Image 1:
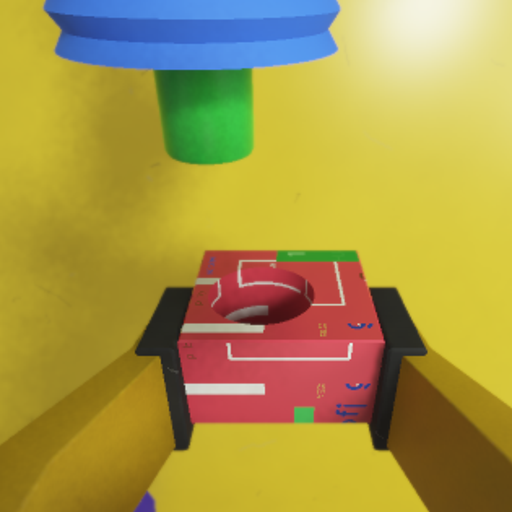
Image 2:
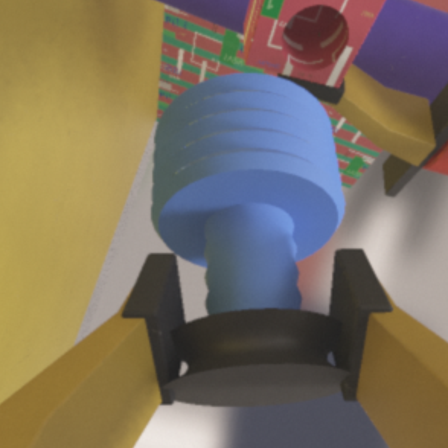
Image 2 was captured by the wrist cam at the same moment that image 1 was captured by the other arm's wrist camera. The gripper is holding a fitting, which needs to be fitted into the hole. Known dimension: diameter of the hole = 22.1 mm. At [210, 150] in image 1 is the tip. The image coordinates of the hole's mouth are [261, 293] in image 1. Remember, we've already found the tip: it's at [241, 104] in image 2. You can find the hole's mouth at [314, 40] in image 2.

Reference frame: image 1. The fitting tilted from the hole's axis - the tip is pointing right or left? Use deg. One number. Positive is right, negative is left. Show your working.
Tip at [210, 150]
20 mm back along its center line: [201, 42]
If it were straight, that would be at [200, 42]
The difference has a component of 0.6 px right
At about 5.3 px/mm, that's 0.6 / 5.3 = 0.1 mm
Its back end leans asin(0.1 / 20) = 0° that way
Answer: 0
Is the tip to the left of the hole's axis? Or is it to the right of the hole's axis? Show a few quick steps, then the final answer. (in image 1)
Tip at [210, 150], hole at [261, 293]
Gap along the axis ≈ 22.8 mm
Pushed straight in, it lands at [219, 245]
Its miss has a component of 39.0 px left
Scale that way ≈ 4.4 px/mm
Offset = 39.0 / 4.4 = 8.9 mm
Answer: Left
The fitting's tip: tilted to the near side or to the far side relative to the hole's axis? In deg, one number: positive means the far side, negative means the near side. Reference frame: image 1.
2
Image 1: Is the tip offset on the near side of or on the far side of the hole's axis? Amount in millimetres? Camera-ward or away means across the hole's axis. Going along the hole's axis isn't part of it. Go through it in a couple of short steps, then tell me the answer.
Image 1: tip at [210, 150], hole at [261, 293]
Image 2: tip at [241, 104], hole at [314, 40]
Let g be the gap along the axis, d the offset away from image 1's camera, and s the offset to the right in image 1
s ≈ -8.9 mm
In image 1 it looks 31.4 mm out along the axis: 0.84 g + 0.54 d + 0.03 s = 31.4
In image 2 it looks -24.8 mm across the axis (right is positive): -0.92 d + 0.4 s = -24.8
Solving: g = 22.9 mm, d = 23.1 mm
Answer: 23.1 mm to the far side
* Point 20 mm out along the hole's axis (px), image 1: [258, 200]
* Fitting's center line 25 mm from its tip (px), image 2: [244, 166]
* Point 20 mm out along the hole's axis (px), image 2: [319, 83]
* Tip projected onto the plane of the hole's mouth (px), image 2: [240, 55]
